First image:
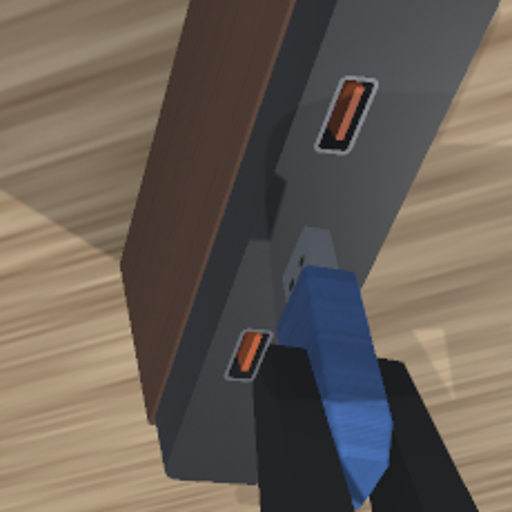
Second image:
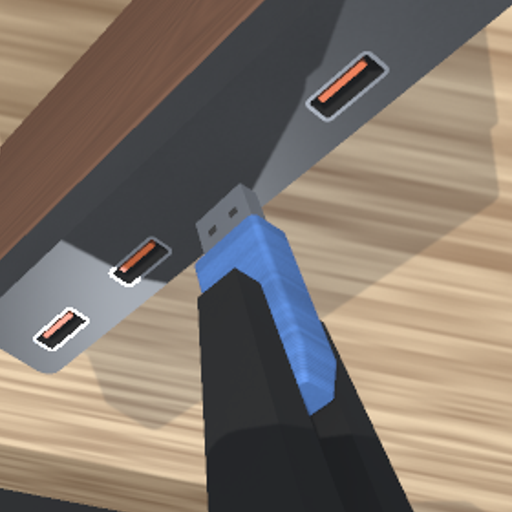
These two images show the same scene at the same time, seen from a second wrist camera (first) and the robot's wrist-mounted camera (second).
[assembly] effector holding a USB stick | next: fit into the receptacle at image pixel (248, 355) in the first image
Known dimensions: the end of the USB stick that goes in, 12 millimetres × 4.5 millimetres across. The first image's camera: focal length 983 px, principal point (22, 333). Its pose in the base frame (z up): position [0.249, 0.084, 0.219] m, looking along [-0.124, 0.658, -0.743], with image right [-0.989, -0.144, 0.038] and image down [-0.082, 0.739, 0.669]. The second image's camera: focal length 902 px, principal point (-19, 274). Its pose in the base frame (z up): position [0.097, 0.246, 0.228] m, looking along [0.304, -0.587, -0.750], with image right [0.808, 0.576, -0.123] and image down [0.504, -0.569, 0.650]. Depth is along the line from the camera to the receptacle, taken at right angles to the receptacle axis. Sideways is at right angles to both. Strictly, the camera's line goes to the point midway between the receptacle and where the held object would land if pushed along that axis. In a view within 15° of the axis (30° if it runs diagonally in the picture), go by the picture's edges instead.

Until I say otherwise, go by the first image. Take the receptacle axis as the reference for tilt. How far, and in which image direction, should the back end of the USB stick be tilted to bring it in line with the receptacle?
7° to the right
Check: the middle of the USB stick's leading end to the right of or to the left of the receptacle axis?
Right
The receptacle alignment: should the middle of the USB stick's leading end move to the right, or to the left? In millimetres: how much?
16 mm left
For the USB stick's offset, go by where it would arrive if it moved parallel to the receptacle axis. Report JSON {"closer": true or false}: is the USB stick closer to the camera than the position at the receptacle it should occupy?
{"closer": true}
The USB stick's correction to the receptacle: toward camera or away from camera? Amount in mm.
Away from camera, 25 mm.
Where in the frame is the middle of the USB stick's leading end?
(305, 253)
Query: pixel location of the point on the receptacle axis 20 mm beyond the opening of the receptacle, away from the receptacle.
(270, 430)
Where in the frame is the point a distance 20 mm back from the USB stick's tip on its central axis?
(321, 334)
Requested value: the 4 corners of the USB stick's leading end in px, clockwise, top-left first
(304, 225), (330, 229), (306, 281), (281, 277)
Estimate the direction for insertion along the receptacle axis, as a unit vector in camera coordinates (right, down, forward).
[-0.04, -0.67, 0.74]
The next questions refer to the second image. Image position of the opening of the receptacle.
(346, 87)
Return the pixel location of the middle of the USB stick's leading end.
(225, 208)
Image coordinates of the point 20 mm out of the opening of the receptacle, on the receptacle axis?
(369, 149)
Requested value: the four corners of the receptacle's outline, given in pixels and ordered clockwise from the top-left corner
(308, 103), (366, 53), (386, 70), (327, 119)
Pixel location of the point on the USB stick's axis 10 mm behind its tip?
(236, 241)
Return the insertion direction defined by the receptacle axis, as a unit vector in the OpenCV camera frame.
[0.12, -0.65, 0.75]
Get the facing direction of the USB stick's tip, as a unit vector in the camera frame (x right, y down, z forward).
[0.00, -0.66, 0.75]
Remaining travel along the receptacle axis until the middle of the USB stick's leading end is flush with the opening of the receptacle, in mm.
6 mm
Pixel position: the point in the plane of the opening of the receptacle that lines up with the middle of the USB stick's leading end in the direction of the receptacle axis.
(223, 191)
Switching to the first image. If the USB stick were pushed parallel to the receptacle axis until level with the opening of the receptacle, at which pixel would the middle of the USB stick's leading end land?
(297, 235)
